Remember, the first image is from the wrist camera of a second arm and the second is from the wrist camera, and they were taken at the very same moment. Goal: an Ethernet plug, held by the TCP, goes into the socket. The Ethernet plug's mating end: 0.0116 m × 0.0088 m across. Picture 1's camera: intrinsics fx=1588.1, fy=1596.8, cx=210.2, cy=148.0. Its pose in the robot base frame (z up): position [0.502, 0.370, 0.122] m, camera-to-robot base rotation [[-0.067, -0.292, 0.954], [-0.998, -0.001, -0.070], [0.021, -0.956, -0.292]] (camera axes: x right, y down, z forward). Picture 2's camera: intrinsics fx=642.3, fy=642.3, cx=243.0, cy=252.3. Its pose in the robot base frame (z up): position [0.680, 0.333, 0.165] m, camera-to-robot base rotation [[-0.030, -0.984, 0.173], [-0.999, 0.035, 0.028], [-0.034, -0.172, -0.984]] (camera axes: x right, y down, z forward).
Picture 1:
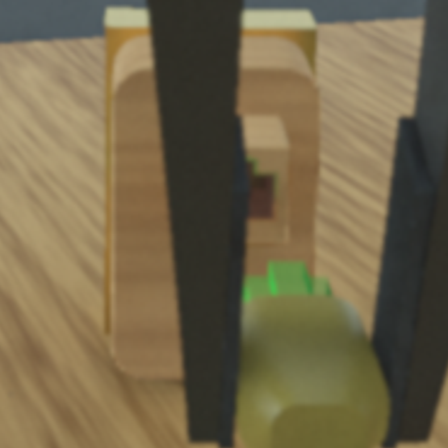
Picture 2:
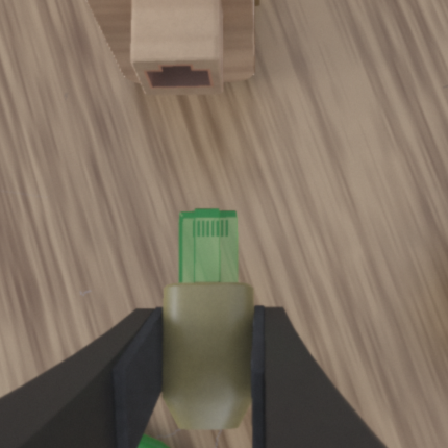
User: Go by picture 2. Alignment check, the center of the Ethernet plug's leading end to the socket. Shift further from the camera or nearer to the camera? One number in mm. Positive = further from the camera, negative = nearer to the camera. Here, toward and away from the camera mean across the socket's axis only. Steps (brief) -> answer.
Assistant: Picture 2: tip at (209, 214), socket at (179, 78)
Picture 1: tip at (285, 297), socket at (235, 196)
Let g be the gap along the axis, d the offset away from picture 2's camera, and s the offset to the right in picture 2
s ≈ 6.2 mm
In picture 2 it looks 26.9 mm out along the axis: 0.91 g + 0.42 d - 0.01 s = 26.9
In picture 1 it looks 15.4 mm out along the axis: 0.33 g + 0.9 d + 0.29 s = 15.4
Solving: g = 27.3 mm, d = 5.1 mm
Answer: -5.1
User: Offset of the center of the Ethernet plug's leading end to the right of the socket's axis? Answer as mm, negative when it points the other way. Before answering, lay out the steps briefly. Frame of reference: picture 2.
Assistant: Tip at (209, 214), socket at (179, 78)
Gap along the axis ≈ 27.4 mm
Pushed straight in, it lands at (208, 89)
Its miss has a component of 29.5 px to the right
Scale that way ≈ 4.77 px/mm
Offset = 29.5 / 4.77 = 6.2 mm
Answer: 6.2
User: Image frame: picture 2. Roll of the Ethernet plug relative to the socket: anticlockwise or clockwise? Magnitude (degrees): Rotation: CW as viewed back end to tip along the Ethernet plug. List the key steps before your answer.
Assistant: Across its tip, its midline runs from (181, 214) to (236, 213)
Matched to the socket, that would run from (181, 214) to (236, 213)
So it's rolled about 0°
Answer: 0°
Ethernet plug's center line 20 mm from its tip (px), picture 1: (299, 355)
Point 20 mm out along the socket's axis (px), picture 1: (243, 240)
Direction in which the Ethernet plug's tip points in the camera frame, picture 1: [-0.05, -0.29, 0.96]
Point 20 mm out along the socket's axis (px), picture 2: (178, 172)
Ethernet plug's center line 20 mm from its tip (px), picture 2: (209, 311)
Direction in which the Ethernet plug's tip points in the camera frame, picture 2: [-0.01, -0.98, 0.17]
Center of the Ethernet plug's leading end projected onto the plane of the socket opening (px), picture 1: (269, 231)
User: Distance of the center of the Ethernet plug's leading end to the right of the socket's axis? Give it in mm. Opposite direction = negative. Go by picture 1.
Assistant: 4.1
